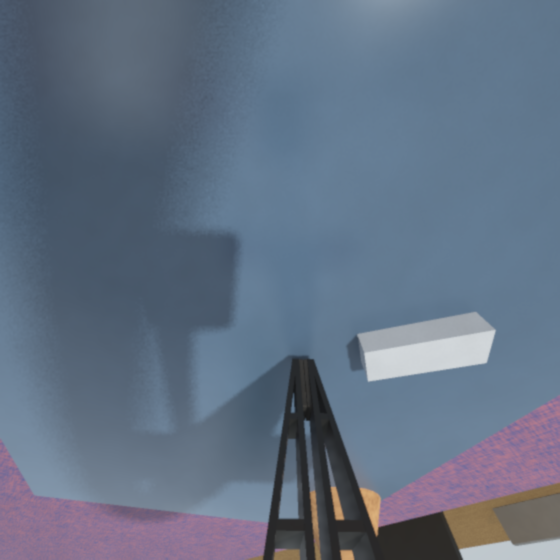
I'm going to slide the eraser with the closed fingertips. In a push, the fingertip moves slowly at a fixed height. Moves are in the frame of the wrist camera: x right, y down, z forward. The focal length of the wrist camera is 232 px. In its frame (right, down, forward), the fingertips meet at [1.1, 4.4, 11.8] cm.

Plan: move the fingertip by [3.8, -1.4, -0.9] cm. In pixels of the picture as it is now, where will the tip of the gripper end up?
[386, 342]

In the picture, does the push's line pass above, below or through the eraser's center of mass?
Above it

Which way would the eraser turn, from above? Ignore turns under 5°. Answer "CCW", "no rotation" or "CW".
CW
